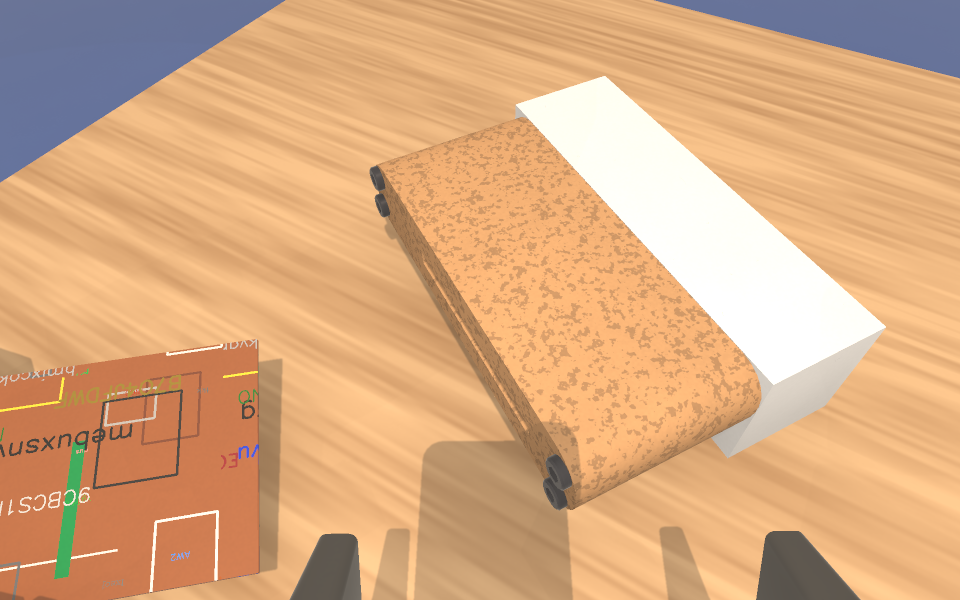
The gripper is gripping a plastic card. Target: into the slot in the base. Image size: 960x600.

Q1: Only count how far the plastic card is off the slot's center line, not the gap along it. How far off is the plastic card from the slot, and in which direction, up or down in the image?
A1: 4 mm down
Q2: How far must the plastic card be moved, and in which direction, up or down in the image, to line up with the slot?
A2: 4 mm up
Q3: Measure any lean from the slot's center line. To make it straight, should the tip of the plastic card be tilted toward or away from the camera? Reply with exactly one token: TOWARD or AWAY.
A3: AWAY
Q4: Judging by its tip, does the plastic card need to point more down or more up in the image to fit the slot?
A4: up
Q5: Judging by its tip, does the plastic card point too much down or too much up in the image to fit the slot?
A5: down
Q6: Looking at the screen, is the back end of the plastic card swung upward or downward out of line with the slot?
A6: upward
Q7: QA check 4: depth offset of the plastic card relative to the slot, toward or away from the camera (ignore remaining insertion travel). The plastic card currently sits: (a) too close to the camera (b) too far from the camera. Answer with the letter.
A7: b
